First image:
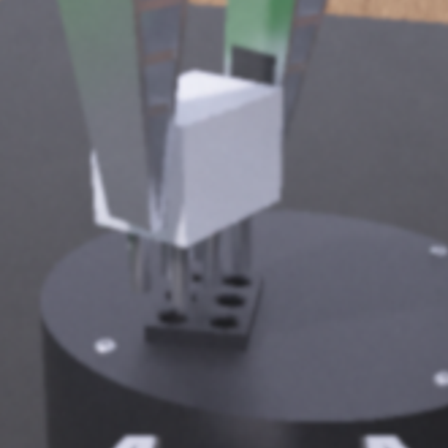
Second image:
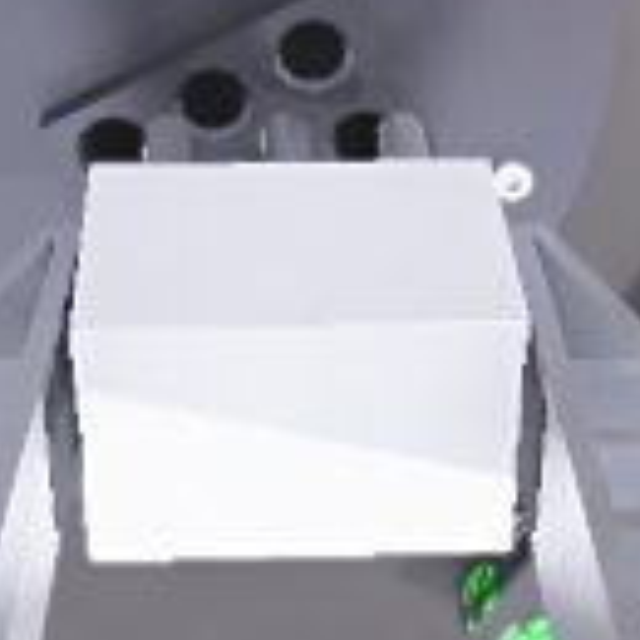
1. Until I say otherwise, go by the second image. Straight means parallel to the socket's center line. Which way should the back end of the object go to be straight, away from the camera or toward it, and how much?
Toward the camera, 2 degrees.

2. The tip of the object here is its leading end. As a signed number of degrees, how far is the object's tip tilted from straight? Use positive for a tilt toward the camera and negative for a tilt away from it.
+2°

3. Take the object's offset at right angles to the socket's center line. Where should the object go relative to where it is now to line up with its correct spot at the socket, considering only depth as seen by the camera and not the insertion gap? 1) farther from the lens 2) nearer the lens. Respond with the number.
2

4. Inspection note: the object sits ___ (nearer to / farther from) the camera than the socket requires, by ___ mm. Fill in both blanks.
Farther from, 1.0 mm

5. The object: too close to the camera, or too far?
Too far

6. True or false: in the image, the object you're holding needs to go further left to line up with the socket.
True

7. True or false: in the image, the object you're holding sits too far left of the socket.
False

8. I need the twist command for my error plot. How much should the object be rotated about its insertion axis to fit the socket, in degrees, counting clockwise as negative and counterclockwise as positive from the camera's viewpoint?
28°

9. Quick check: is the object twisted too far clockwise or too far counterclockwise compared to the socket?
clockwise

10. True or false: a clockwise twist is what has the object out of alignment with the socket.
True
